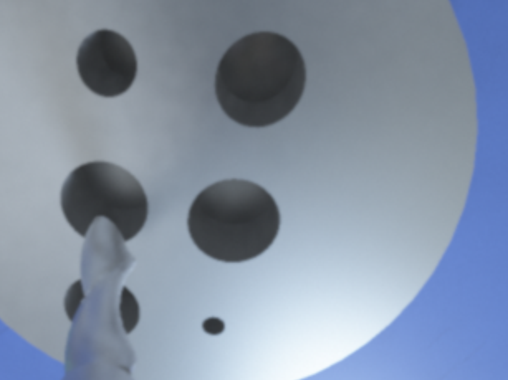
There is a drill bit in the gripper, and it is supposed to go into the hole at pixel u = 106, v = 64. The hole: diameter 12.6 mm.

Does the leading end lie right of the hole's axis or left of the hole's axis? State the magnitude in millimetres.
right, 0.3 mm
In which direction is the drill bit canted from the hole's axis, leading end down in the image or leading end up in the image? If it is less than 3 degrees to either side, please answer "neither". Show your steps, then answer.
Leading end at [110, 237]
30 mm back along its center line: [104, 316]
If it were straight, that would be at [74, 312]
The difference has a component of 3.0 px down in the image
At about 4.38 px/mm, that's 3.0 / 4.38 = 0.7 mm
Its tail end leans asin(0.7 / 30) = 1° that way, so its leading end points up in the image
Answer: neither
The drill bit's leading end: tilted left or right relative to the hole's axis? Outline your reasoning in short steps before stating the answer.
Leading end at [110, 237]
30 mm back along its center line: [104, 316]
If it were straight, that would be at [74, 312]
The difference has a component of 28.7 px right
At about 5.3 px/mm, that's 28.7 / 5.3 = 5.4 mm
Its tail end leans asin(5.4 / 30) = 10° that way, so its leading end points left
Answer: left
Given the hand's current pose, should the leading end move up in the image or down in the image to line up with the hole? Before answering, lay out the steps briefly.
Leading end at [110, 237], hole at [106, 64]
Gap along the axis ≈ 6.2 mm
Pushed straight in, it lands at [115, 225]
Its miss has a component of 160.0 px down in the image
Scale that way ≈ 4.47 px/mm
Offset = 160.0 / 4.47 = 35.8 mm
Answer: up
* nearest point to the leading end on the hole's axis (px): [99, 70]
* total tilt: 10 degrees
